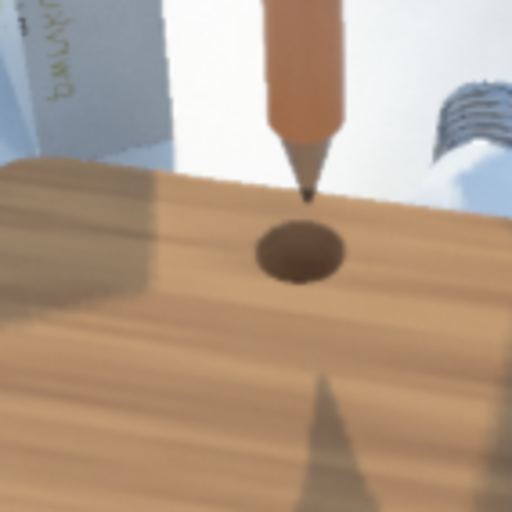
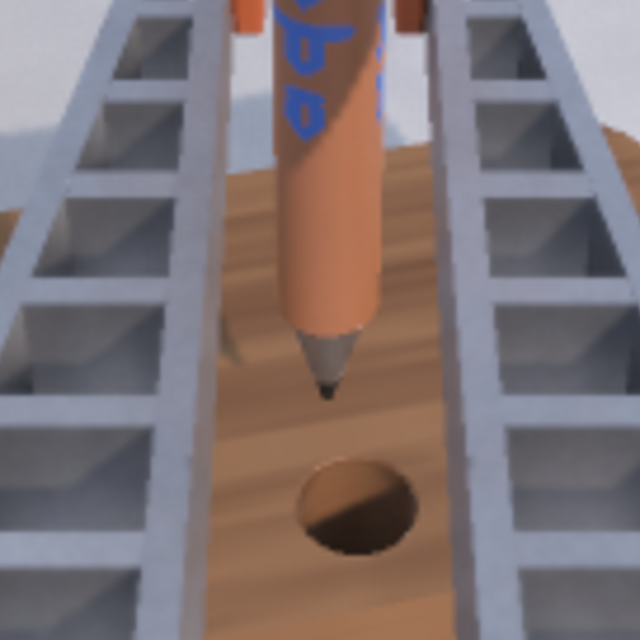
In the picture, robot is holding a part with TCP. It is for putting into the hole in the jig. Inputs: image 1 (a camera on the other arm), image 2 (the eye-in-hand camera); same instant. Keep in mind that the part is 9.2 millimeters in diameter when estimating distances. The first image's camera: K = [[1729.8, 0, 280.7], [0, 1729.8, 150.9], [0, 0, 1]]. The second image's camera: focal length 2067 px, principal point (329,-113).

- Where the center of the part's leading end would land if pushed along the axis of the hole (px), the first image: (310,272)
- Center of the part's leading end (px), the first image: (308,201)
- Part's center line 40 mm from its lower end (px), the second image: (328,60)
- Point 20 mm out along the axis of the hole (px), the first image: (296,127)
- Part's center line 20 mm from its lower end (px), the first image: (304,68)
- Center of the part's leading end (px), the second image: (327,397)
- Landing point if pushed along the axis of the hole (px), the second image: (327,480)
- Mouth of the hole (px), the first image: (300,251)
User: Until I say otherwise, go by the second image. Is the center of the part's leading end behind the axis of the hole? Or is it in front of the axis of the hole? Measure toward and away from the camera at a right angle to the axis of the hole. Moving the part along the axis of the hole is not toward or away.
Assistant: Behind
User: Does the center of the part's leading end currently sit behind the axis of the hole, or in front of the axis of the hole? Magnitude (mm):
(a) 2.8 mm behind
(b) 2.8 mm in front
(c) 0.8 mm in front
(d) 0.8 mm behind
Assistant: a
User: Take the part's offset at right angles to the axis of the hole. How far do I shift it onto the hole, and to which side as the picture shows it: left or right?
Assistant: 2.8 mm to the right
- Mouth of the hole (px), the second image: (356,504)
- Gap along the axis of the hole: 11.6 mm
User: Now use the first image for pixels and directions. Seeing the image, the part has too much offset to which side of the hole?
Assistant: The right
